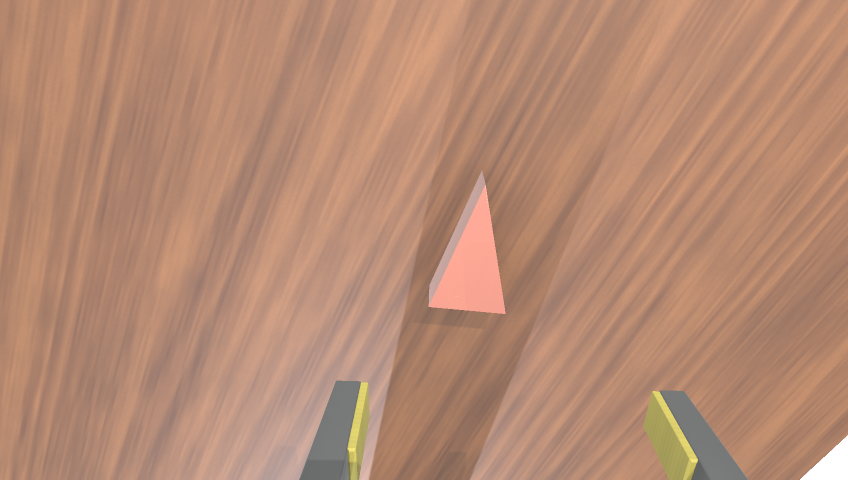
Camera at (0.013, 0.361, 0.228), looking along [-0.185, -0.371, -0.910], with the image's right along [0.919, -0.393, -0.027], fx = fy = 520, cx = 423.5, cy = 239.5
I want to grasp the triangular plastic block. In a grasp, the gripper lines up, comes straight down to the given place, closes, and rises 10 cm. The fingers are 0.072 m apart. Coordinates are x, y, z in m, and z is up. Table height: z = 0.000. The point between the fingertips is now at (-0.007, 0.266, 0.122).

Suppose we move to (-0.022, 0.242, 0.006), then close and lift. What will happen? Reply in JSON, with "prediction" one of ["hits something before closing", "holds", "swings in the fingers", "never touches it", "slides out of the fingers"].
{"prediction": "holds"}
